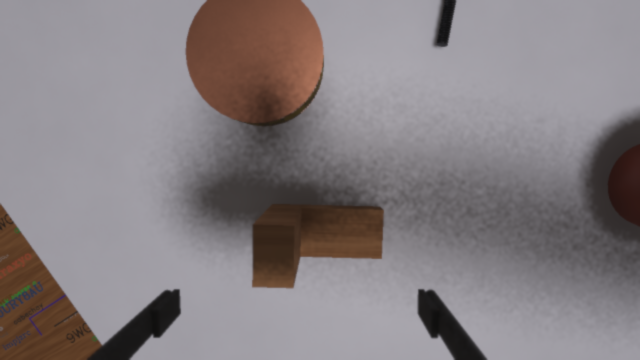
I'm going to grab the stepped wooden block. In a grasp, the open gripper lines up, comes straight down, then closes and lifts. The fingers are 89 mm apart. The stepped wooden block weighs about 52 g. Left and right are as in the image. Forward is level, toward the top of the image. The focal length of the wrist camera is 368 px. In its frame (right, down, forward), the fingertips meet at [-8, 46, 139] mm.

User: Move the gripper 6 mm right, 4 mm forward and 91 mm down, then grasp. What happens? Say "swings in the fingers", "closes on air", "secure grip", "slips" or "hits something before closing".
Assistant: secure grip

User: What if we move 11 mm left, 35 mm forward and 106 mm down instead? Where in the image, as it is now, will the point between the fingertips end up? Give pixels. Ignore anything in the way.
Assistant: [293, 183]

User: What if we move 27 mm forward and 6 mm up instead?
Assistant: [297, 235]

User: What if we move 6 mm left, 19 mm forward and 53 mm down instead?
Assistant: [294, 222]
